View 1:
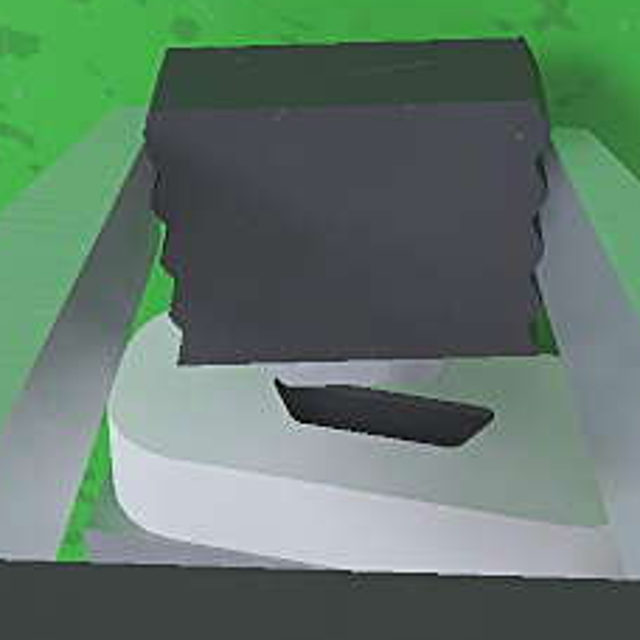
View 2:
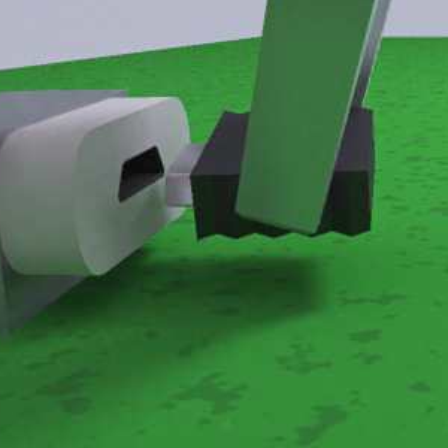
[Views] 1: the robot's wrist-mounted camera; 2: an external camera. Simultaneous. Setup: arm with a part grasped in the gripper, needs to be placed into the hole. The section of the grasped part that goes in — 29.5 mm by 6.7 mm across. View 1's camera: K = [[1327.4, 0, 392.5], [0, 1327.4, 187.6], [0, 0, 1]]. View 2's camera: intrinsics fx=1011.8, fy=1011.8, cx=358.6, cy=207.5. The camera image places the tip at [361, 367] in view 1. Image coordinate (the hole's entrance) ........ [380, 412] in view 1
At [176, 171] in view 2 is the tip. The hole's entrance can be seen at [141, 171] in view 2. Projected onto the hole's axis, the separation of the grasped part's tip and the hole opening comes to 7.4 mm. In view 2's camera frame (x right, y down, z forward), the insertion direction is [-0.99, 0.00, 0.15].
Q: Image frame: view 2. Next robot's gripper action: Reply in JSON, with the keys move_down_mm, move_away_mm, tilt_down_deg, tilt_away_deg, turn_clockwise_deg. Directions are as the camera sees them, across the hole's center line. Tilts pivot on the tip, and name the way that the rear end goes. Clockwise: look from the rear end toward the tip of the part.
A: {"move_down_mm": 0.0, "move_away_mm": -3.2, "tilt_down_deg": 1, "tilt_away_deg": -5, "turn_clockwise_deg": 10}
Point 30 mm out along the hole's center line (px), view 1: [394, 246]
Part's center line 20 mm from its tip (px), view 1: [355, 254]
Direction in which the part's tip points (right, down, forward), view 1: [0.03, 0.81, 0.59]
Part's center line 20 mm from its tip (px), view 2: [259, 168]
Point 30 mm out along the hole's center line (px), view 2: [265, 170]
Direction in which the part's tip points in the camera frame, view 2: [-1.00, 0.02, 0.05]
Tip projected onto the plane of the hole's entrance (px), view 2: [146, 171]
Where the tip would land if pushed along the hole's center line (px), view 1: [359, 405]
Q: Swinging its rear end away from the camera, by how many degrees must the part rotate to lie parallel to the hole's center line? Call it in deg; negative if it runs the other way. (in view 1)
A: 0
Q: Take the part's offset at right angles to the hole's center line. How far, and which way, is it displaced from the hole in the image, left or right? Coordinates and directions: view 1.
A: 3.0 mm left
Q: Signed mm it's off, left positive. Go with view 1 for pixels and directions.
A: 3.0 mm
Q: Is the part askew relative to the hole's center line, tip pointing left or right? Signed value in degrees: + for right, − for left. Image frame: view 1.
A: +6
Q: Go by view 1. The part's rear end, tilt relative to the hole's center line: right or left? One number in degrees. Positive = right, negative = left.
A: -6
